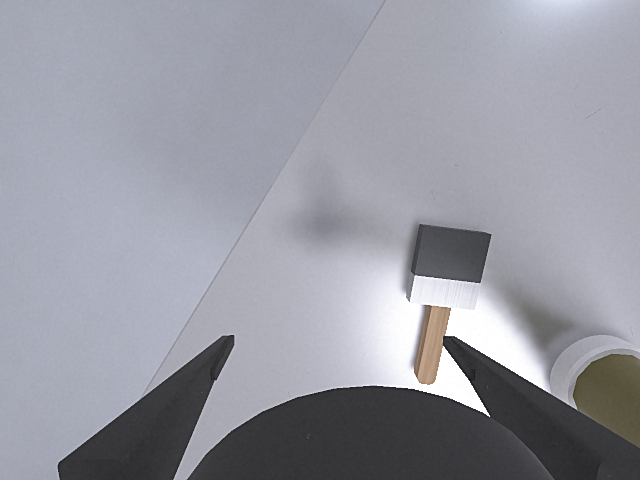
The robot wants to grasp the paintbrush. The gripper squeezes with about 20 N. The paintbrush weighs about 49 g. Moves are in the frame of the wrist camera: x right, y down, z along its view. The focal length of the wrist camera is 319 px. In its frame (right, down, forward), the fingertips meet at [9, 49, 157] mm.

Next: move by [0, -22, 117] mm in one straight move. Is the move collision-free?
Yes
